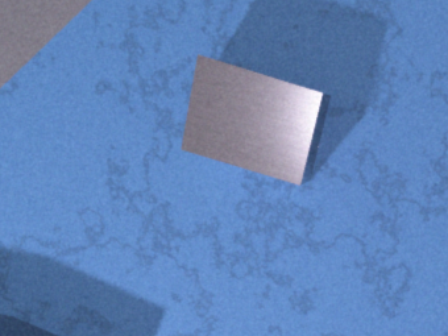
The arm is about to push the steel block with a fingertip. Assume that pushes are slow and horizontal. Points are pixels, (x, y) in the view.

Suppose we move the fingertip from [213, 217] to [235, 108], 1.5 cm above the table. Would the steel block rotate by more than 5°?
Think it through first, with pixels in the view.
In the view, it goes mostly up.
The center of mass is at [258, 121].
The push's line passes left of the center of mass.
Pushing up, left of the center of mass, turns it clockwise.
Answer: Yes.
